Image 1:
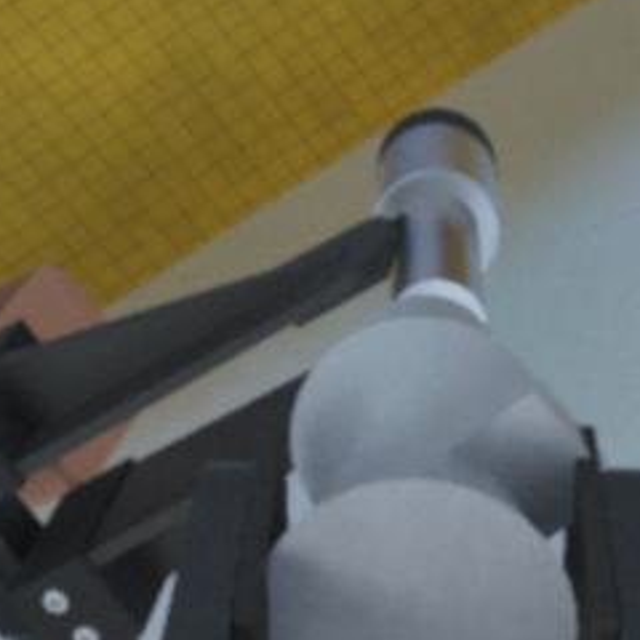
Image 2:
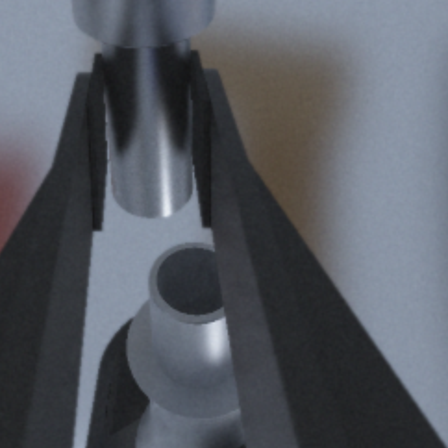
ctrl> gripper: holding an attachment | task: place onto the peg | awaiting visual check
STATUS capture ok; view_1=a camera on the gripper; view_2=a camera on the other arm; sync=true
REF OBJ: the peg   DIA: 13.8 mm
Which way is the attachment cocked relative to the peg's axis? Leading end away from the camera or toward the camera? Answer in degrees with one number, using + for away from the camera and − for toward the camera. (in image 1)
0.4
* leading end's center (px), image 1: [424, 363]
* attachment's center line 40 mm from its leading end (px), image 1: [416, 564]
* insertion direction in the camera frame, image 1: [0.01, -0.19, 0.98]
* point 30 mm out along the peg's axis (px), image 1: [436, 440]
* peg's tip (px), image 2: [152, 186]
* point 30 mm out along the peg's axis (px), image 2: [158, 311]
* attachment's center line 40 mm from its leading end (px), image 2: [200, 416]
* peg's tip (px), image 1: [436, 326]
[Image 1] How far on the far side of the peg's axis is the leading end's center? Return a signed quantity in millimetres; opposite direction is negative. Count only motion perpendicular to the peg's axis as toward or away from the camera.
-7.8
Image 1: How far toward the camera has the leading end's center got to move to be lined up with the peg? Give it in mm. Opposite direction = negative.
-7.8
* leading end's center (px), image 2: [195, 279]
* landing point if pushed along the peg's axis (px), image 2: [193, 171]
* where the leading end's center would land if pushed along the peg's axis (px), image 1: [426, 273]
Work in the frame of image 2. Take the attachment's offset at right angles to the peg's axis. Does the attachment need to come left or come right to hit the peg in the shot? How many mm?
Left, 7.1 mm
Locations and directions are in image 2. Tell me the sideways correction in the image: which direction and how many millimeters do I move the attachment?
Left, 7.1 mm
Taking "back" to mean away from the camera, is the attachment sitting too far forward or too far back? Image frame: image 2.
too far back
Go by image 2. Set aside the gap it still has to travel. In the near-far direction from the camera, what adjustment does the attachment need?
Move it nearer the camera.
